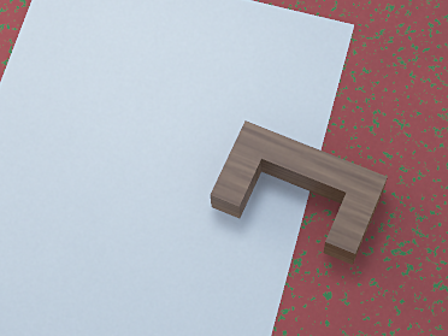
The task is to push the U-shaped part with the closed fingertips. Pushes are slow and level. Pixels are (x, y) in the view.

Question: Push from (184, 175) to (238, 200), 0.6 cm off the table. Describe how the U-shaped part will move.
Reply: It slides, and turns counterclockwise by about 15° (seen from above).
